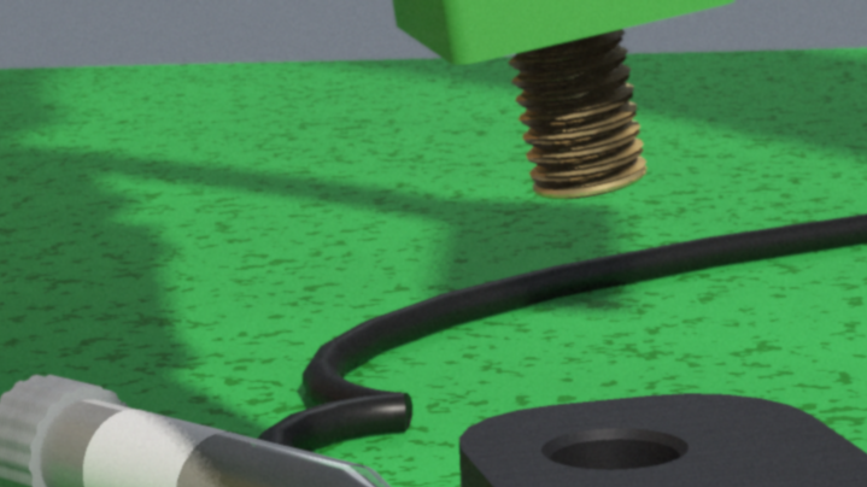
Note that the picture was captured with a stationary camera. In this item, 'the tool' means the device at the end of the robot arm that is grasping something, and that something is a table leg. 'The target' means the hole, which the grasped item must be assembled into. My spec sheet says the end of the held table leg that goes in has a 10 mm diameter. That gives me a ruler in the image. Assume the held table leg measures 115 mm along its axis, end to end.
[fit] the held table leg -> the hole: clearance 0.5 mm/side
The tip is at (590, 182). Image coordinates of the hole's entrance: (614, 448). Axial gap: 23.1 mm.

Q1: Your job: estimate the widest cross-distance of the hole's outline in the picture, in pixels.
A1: 129
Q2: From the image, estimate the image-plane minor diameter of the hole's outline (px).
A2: 36
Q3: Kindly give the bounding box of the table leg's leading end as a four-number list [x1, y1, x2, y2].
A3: [534, 165, 646, 200]
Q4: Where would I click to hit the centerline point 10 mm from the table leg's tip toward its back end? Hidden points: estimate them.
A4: (569, 66)
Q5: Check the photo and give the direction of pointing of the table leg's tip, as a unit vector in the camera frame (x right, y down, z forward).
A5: [0.18, 0.94, 0.30]
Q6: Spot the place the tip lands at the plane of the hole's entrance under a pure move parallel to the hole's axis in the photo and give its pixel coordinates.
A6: (596, 449)
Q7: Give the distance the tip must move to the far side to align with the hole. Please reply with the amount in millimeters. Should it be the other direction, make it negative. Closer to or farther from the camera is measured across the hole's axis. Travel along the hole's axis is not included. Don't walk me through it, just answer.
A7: 0.1
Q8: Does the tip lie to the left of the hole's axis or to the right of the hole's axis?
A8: left
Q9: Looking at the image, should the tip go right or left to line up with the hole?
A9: right
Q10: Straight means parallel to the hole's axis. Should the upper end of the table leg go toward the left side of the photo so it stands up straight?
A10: No
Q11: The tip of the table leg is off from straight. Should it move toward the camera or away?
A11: toward
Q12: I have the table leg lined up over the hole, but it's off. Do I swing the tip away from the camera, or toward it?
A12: Toward the camera.
